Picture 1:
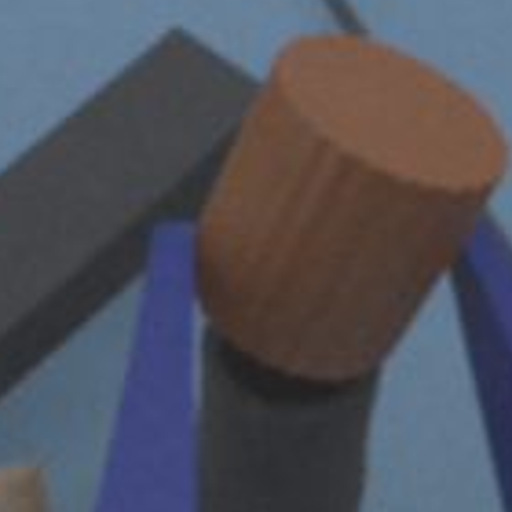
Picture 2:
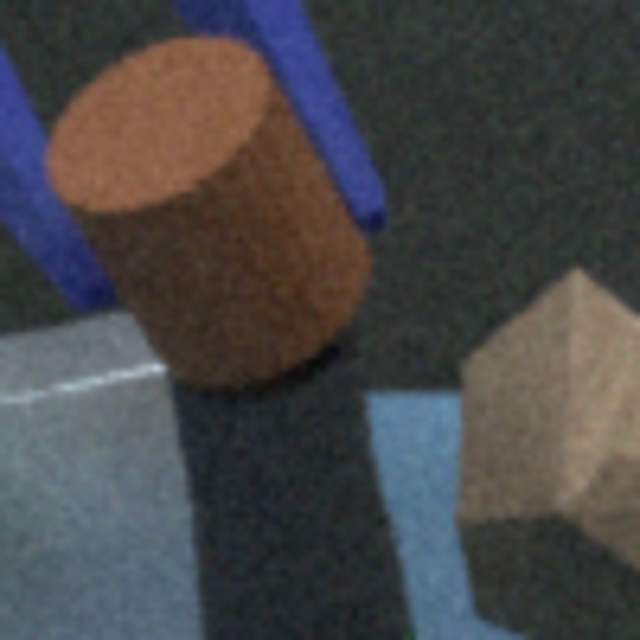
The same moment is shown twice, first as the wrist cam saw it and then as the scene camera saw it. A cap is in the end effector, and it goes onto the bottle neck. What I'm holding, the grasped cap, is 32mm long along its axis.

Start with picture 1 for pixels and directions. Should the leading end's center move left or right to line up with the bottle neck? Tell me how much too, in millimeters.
0.8 mm right
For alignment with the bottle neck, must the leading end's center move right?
yes
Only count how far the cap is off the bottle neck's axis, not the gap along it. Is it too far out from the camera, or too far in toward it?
Too far out from the camera, 1.7 mm.
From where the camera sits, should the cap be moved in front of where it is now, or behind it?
in front
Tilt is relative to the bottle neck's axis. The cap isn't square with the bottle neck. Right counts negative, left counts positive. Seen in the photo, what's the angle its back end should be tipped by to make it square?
18°
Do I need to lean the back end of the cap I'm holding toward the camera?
Yes.
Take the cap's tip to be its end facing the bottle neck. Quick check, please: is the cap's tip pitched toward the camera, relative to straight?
Yes
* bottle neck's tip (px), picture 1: [293, 342]
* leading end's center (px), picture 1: [293, 293]
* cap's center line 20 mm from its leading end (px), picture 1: [355, 179]
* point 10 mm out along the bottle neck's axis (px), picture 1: [298, 297]
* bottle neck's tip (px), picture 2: [262, 355]
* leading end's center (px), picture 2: [260, 300]
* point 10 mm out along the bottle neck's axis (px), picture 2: [250, 287]
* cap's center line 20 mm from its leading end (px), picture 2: [195, 189]
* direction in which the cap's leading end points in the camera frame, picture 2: [0.34, 0.57, 0.75]
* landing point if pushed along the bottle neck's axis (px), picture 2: [270, 360]
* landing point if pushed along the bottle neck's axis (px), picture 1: [289, 332]
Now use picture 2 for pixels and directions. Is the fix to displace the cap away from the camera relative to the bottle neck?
Yes
